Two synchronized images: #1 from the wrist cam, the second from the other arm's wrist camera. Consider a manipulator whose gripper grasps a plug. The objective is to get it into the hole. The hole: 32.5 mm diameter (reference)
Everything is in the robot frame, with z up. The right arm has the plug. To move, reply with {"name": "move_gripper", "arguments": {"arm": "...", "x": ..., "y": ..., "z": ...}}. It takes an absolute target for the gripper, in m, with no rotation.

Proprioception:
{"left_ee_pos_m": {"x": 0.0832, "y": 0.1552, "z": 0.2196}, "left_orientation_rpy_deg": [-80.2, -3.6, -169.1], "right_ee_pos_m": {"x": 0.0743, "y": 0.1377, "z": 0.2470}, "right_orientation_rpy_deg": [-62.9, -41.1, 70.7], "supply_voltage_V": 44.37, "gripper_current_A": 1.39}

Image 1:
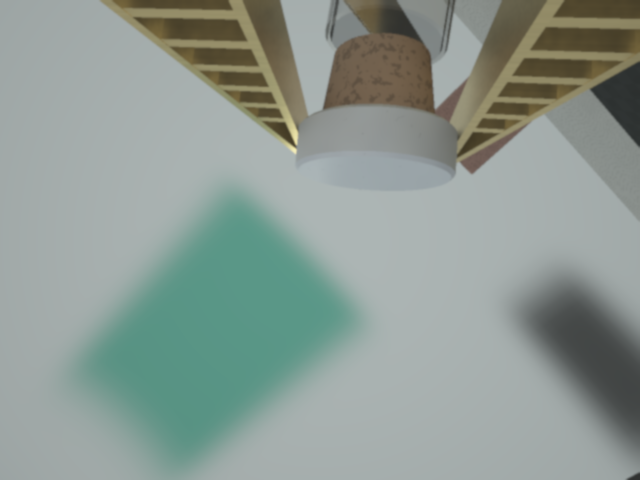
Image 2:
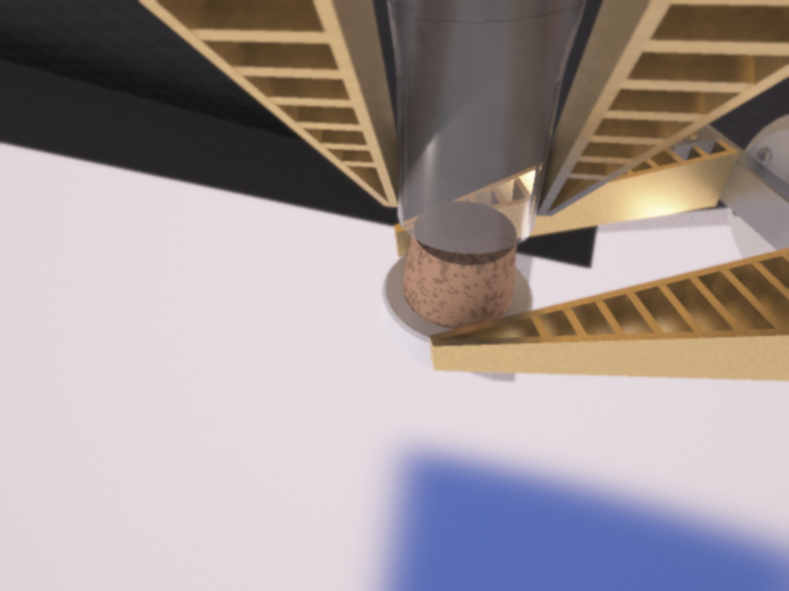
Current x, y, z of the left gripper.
{"x": 0.0832, "y": 0.1552, "z": 0.2196}
